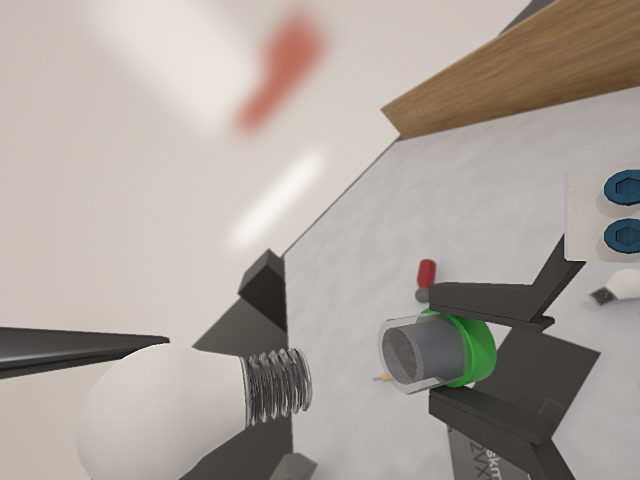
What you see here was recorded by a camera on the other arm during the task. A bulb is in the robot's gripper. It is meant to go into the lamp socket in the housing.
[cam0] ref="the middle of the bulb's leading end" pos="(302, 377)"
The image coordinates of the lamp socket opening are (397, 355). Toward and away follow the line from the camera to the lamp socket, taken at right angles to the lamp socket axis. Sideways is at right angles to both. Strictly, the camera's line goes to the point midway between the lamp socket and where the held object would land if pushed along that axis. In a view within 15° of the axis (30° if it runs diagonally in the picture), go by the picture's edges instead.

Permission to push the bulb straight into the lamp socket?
Yes. It's lined up and straight, so slide it straight in.
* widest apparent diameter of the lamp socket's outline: 59 px
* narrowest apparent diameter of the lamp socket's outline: 31 px
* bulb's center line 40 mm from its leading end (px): (90, 426)
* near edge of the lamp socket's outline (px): (414, 351)
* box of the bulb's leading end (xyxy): [293, 346, 312, 409]
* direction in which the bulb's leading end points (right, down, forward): [0.92, -0.03, 0.39]
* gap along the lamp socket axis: 27.4 mm
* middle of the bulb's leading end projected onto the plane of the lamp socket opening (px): (397, 355)
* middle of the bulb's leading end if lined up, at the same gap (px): (302, 377)
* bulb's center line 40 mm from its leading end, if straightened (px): (90, 425)
